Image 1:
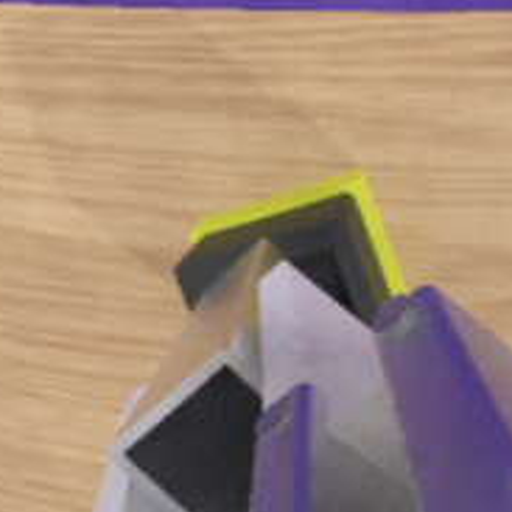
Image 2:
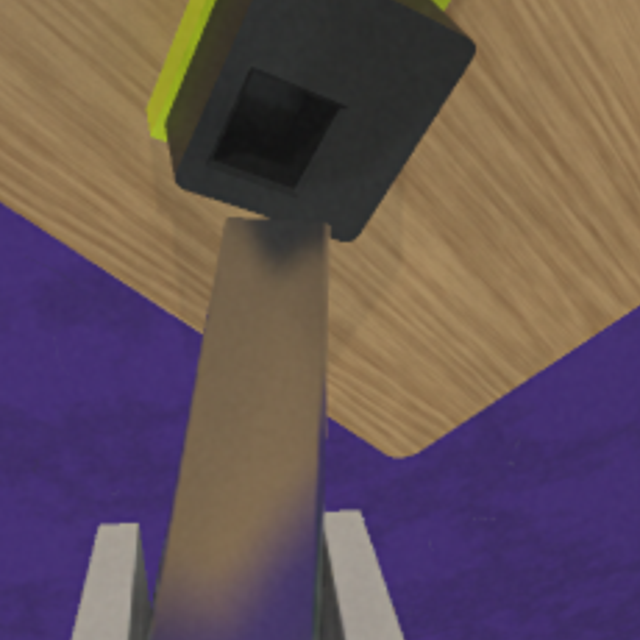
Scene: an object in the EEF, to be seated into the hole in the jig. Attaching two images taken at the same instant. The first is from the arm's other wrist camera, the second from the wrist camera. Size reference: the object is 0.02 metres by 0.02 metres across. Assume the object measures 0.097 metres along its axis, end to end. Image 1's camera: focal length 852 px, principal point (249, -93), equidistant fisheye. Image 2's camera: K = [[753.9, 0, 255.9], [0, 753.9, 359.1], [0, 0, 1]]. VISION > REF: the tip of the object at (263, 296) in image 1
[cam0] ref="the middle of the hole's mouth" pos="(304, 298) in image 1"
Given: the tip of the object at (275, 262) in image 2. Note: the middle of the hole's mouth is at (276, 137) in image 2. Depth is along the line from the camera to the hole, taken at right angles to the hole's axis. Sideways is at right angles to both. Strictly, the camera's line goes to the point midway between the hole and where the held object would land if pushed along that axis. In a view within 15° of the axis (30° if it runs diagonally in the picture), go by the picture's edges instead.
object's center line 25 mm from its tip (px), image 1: (258, 321)
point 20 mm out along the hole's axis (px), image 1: (290, 330)
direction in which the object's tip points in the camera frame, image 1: [0.06, 0.25, 0.97]
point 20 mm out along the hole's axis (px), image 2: (296, 185)
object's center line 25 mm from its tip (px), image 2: (267, 351)
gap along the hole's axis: 28 mm
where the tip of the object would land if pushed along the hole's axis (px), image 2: (251, 187)
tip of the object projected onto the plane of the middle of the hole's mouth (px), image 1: (285, 255)

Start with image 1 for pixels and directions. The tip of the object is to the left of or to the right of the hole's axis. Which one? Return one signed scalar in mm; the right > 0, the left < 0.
-9

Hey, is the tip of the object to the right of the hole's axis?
no

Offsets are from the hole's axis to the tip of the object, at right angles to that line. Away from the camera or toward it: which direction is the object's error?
Toward the camera.

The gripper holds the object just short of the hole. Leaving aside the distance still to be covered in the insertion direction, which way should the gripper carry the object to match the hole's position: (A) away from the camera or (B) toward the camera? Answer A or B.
A

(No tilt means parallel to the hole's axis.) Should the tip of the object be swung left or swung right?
It should be swung right.

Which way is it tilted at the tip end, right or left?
left

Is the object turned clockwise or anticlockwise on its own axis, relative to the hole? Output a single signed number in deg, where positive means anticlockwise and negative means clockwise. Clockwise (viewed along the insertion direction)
26

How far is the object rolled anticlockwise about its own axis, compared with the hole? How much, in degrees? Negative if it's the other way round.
26

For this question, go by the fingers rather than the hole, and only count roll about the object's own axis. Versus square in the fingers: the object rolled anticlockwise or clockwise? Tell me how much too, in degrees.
0°

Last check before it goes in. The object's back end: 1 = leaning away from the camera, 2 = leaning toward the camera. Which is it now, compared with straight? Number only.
2

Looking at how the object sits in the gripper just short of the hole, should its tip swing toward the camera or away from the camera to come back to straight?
Its tip should swing 14° toward the camera.

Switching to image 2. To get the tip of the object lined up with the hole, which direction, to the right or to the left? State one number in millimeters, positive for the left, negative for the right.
-9

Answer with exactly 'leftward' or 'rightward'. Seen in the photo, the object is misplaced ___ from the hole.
leftward
